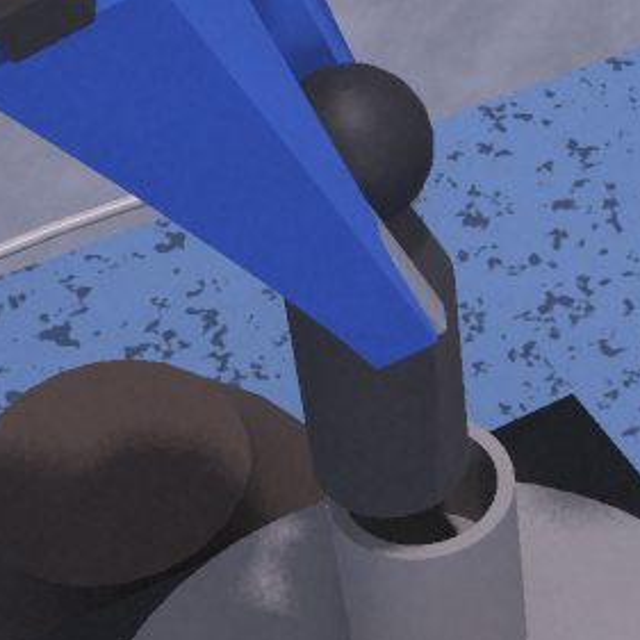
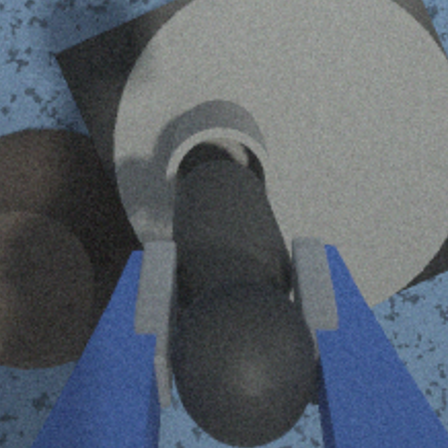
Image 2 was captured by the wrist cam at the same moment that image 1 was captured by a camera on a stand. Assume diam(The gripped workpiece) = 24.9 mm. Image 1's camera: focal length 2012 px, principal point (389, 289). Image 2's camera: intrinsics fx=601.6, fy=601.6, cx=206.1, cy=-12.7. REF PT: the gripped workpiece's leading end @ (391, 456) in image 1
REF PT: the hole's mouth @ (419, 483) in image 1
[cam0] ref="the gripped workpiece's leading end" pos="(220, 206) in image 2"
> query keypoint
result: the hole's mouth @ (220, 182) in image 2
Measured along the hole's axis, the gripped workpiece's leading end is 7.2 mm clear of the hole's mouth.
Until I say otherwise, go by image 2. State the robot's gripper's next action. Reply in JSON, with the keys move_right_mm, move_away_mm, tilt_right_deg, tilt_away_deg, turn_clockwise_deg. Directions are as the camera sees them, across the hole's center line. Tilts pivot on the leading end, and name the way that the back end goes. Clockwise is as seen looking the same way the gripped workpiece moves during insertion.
{"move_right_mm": 0.2, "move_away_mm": -3.9, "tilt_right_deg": -2, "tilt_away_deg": 1, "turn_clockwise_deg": 0}
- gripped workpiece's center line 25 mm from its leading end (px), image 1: (377, 351)
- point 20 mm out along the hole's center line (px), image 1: (408, 399)
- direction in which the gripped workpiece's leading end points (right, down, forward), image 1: [0.08, 0.69, 0.72]
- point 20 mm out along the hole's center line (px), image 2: (221, 209)
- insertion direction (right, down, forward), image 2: [0.01, 0.00, 1.00]
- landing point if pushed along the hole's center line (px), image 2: (220, 196)
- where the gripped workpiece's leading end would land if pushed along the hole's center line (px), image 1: (395, 486)
